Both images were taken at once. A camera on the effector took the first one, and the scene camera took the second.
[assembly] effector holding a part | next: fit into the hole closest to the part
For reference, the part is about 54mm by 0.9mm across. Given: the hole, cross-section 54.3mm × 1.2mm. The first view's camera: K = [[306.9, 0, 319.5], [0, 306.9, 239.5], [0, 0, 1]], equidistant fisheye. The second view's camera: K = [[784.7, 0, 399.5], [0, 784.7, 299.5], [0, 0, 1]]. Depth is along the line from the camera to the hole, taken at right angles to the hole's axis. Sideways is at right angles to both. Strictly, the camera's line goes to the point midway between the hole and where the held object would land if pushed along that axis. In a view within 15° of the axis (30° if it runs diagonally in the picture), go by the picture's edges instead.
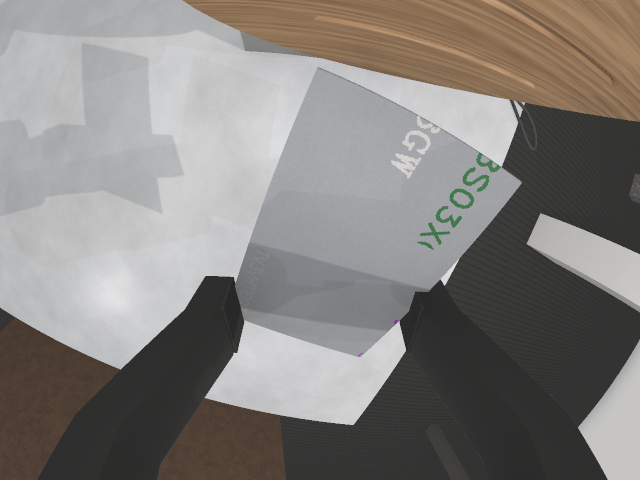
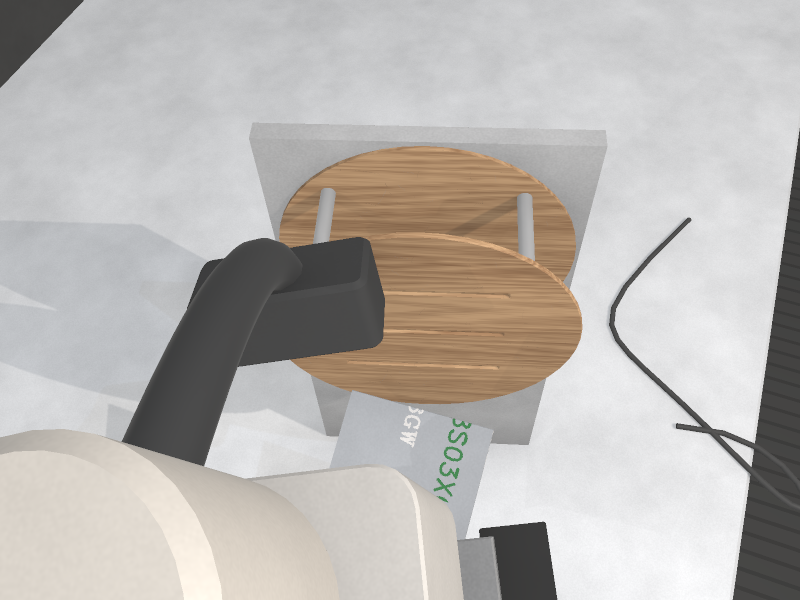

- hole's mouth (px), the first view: (449, 49)
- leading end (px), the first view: (435, 125)
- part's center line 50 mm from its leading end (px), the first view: (337, 277)
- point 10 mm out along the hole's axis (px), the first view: (446, 94)
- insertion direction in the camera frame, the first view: [0.11, -0.95, -0.30]
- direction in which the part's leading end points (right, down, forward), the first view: [0.39, -0.70, -0.60]
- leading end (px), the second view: (421, 409)
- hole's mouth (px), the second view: (422, 364)
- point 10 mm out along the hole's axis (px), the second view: (421, 389)
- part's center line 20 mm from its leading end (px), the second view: (405, 464)
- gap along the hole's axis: 16.4 mm
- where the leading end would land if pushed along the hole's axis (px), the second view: (423, 368)
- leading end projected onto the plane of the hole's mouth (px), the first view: (442, 53)

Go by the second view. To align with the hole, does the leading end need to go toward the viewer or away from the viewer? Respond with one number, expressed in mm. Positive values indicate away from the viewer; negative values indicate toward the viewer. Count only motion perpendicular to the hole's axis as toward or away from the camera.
-3.1

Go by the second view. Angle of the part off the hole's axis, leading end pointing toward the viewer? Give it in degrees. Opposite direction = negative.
24.8

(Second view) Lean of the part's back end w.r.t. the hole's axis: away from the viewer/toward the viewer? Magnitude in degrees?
away, 24.8°

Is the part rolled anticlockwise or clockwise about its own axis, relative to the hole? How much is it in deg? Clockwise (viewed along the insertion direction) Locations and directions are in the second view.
anticlockwise, 9.7°

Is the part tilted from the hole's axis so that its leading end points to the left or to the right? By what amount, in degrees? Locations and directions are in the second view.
right, 12.7°

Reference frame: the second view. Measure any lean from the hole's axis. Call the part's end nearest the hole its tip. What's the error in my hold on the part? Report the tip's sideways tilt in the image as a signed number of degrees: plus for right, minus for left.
12.7°
